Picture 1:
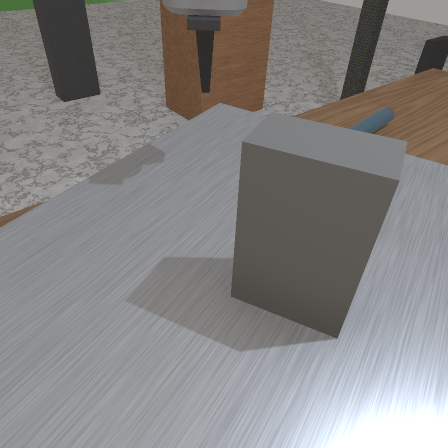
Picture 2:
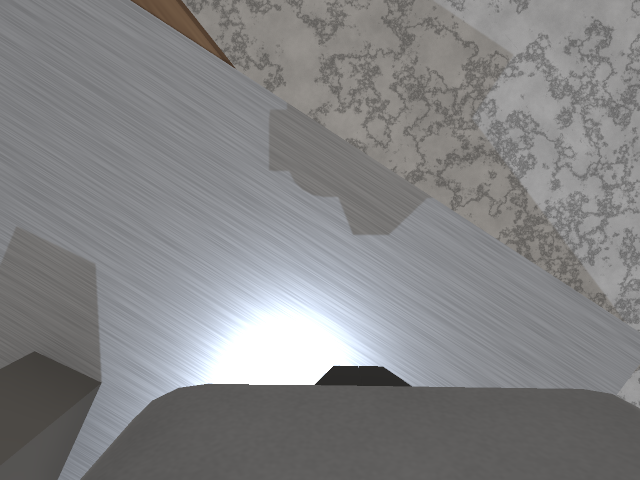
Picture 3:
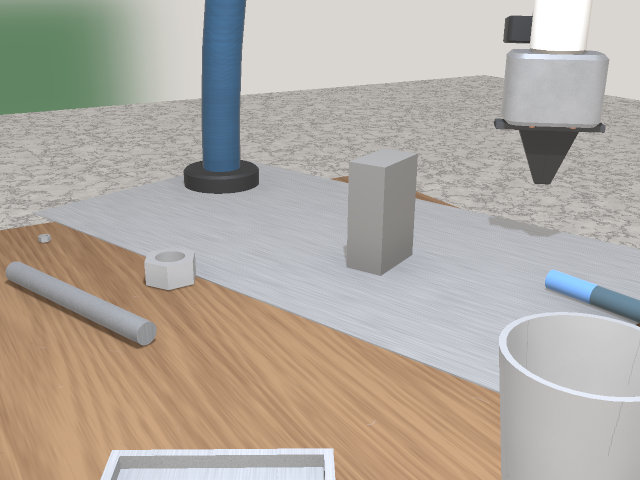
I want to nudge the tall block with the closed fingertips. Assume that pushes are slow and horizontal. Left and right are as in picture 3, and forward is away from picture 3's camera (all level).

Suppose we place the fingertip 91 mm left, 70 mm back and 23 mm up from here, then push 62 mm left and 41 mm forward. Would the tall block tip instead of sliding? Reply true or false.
true
